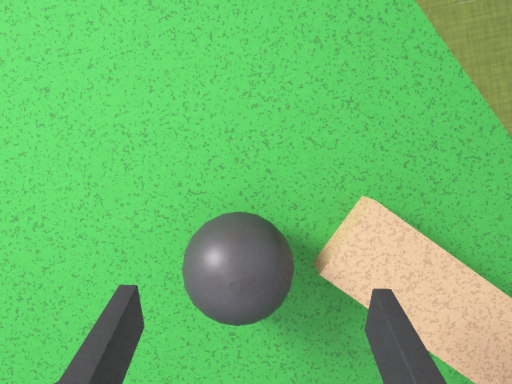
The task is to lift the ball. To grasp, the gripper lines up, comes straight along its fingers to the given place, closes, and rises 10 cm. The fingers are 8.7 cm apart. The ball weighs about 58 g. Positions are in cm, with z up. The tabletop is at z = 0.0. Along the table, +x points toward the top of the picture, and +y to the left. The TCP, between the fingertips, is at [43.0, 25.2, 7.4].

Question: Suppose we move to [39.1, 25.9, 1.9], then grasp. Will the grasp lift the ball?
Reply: No
